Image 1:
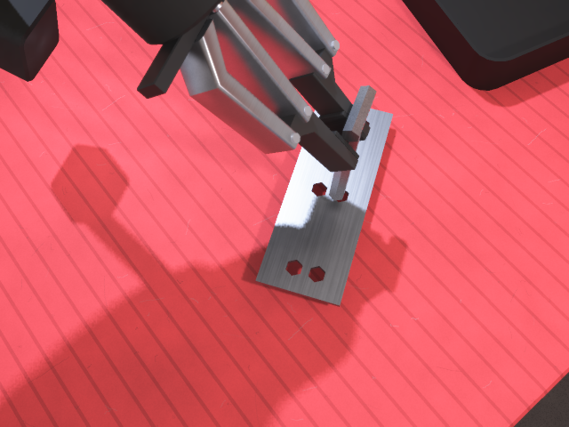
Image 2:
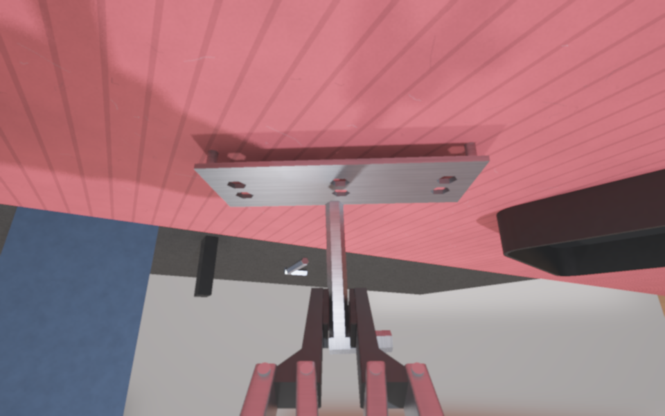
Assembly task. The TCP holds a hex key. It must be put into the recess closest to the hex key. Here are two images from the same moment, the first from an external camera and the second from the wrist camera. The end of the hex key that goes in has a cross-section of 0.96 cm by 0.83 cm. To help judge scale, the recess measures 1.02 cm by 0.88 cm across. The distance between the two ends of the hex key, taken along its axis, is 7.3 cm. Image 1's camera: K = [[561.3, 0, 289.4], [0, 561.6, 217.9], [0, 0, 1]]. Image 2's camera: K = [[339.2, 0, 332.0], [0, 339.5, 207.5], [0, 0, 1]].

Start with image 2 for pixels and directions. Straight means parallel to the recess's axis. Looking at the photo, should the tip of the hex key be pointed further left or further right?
It should be pointed further right.
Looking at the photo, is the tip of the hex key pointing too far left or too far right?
It's pointing too far left.
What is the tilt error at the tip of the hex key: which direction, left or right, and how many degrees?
Left, 2.0°
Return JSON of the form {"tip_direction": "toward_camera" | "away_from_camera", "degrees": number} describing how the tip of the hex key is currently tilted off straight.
{"tip_direction": "toward_camera", "degrees": 2.7}
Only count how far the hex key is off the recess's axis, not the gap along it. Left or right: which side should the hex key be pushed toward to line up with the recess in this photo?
right
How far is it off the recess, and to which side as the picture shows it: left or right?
3.6 mm to the left
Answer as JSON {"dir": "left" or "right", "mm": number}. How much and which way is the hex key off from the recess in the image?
{"dir": "left", "mm": 3.6}
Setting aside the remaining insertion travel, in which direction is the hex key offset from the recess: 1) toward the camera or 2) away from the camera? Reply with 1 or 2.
1
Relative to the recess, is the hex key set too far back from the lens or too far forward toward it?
Too far forward toward the lens, 1.9 mm.
